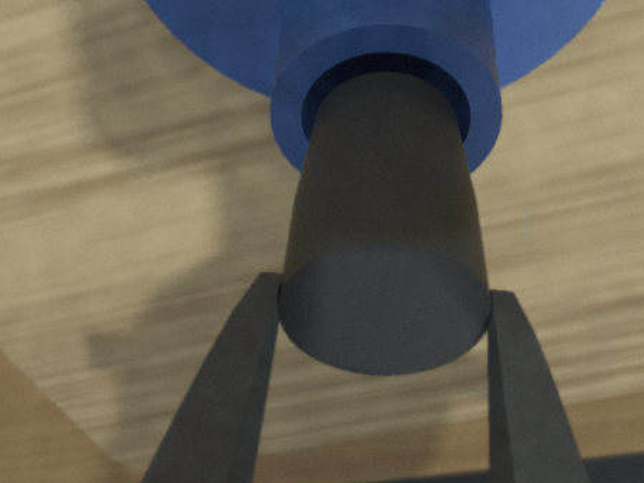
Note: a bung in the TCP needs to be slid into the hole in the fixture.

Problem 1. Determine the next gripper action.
It's lined up and straight, so guide it straight in.

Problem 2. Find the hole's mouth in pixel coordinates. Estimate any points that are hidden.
(385, 120)

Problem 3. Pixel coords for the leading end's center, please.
(385, 128)

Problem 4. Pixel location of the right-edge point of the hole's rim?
(470, 121)

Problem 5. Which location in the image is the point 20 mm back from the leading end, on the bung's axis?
(385, 219)

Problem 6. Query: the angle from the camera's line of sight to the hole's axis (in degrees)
40.8

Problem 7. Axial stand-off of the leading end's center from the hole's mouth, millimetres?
2 mm

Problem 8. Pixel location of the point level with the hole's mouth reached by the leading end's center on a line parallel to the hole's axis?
(385, 121)
